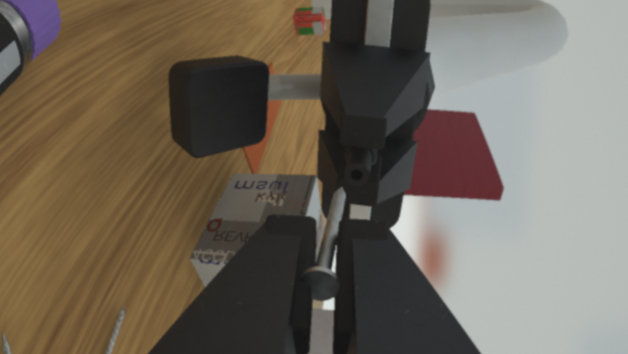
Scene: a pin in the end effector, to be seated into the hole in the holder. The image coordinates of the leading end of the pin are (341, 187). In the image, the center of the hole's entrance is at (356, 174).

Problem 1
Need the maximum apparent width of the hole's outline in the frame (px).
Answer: 12 px
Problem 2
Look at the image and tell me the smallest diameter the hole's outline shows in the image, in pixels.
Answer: 11 px
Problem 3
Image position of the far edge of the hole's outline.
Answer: (355, 180)
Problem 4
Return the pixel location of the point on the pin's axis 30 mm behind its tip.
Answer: (324, 263)
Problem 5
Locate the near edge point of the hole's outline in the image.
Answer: (358, 169)
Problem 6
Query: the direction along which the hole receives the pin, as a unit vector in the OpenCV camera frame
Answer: [0.13, -0.53, 0.83]
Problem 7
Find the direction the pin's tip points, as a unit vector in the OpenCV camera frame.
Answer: [0.10, -0.50, 0.86]
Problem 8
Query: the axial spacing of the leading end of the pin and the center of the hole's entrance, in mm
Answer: 11.2 mm
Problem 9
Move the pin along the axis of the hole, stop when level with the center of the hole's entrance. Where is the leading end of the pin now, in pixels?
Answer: (346, 168)
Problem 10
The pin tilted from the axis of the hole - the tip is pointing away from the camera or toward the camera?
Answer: Away
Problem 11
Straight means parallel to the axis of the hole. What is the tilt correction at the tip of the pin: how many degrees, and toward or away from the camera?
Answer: 2.5° toward the camera
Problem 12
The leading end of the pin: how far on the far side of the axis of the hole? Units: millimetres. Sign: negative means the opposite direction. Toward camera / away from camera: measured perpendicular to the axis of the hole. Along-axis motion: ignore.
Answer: -1.0
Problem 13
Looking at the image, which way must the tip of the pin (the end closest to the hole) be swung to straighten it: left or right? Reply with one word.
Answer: right
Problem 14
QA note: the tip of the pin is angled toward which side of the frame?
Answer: Left
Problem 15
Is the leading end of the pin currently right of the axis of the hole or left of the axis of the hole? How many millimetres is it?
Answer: Left, 2.9 mm
